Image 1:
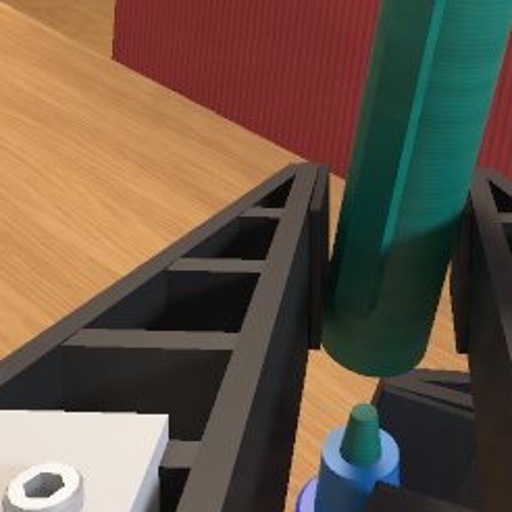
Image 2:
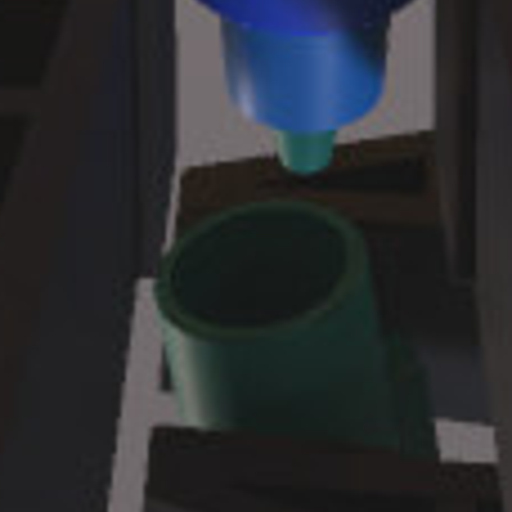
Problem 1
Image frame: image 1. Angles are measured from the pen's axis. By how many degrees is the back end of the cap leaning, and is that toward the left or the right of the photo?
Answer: 5.8°, toward the right.

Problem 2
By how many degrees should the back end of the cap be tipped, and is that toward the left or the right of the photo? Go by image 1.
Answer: 5.8°, toward the left.

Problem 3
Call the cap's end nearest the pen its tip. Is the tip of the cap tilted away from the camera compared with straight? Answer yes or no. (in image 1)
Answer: yes

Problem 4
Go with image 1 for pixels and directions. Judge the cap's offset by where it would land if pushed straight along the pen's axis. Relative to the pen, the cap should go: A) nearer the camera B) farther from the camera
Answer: A

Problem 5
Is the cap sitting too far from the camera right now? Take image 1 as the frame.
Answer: Yes
